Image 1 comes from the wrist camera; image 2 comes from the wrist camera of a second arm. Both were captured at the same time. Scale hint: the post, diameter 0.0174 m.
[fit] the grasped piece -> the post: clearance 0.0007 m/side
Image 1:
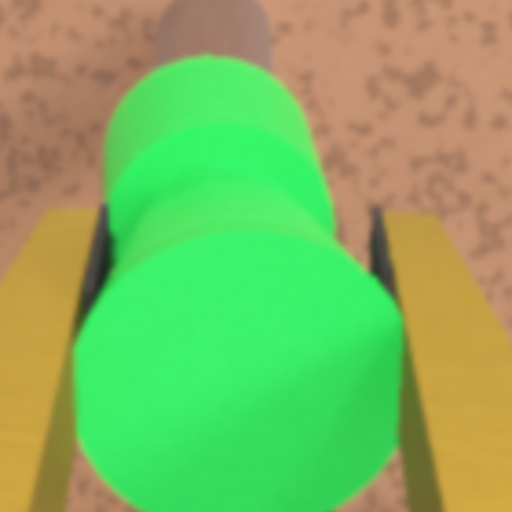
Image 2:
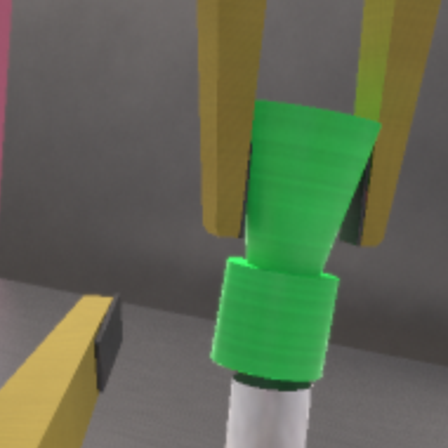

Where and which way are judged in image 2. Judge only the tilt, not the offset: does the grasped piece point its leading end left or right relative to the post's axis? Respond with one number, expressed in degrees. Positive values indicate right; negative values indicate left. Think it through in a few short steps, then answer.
Leading end at (265, 367)
50 mm back along its center line: (305, 143)
If it were straight, that would be at (289, 140)
The difference has a component of 16.4 px right
At about 4.63 px/mm, that's 16.4 / 4.63 = 3.5 mm
Its back end leans asin(3.5 / 50) = 4° that way, so its leading end points left
So: -4
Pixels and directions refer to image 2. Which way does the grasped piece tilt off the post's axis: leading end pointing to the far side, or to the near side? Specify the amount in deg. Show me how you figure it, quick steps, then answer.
If it were straight, the grasped piece would be seen about 77° from end-on
It's seen about 79° from end-on
Its back end leans 79 - 77 = 2° to the far side, so its leading end points to the near side
So: 2° to the near side
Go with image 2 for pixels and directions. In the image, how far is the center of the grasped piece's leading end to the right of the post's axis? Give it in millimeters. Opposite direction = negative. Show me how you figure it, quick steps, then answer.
Leading end at (265, 367), post at (272, 380)
Gap along the axis ≈ 1.7 mm
Pushed straight on, it lands at (265, 374)
Its miss has a component of 7.6 px left
Scale that way ≈ 4.55 px/mm
Offset = 7.6 / 4.55 = 1.7 mm
So: -1.7
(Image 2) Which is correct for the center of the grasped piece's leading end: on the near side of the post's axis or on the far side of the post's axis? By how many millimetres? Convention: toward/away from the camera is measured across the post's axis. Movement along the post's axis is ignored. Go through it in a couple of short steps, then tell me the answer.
Image 2: leading end at (265, 367), post at (272, 380)
Image 1: leading end at (207, 155), post at (205, 188)
Let g be the gap along the axis, d the offset away from image 2's camera, and s the offset to the right in image 2
s ≈ -1.7 mm
In image 2 it looks 2.8 mm out along the axis: 0.97 g + 0.23 d = 2.8
In image 1 it looks -4.0 mm out along the axis: 0.39 g - 0.87 d + 0.31 s = -4.0
Solving: g = 1.8 mm, d = 4.8 mm
So: 4.8 mm to the far side
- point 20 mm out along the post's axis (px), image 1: (201, 258)
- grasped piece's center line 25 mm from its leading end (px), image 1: (220, 242)
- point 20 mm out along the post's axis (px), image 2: (281, 290)
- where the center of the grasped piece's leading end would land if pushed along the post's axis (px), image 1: (208, 149)
